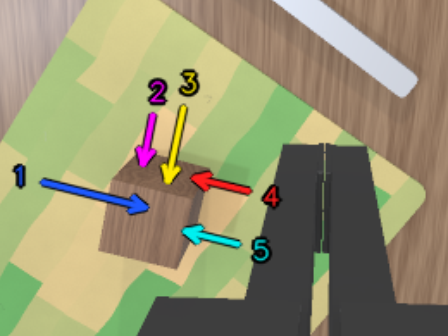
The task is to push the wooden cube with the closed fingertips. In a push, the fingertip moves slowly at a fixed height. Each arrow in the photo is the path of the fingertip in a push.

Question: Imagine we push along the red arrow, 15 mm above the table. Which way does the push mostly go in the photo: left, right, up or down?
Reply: left

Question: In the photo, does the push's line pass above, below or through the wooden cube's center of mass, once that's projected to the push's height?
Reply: Above it

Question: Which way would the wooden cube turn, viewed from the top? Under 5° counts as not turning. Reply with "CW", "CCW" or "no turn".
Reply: CCW
